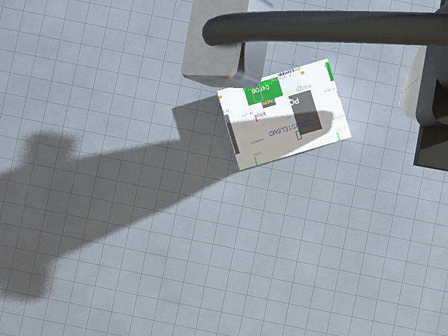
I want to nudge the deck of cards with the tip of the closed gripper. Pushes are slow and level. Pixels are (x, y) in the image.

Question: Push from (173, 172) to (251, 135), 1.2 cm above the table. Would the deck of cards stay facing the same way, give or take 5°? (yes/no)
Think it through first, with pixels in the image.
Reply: In the image, it goes mostly right.
The center of mass is at (282, 115).
The push's line passes through the center of mass.
Pushing right, through the center of mass, slides it with almost no turn.
Answer: yes
